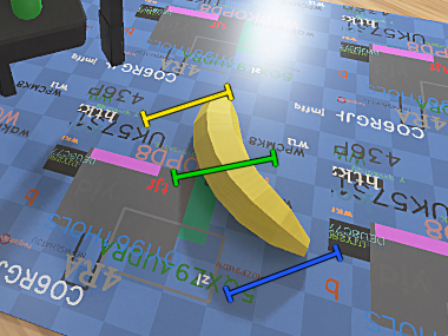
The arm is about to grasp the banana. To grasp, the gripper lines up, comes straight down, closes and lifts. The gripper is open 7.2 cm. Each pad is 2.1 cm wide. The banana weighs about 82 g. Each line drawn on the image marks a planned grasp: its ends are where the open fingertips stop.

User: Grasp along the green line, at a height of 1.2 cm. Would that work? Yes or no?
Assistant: Yes
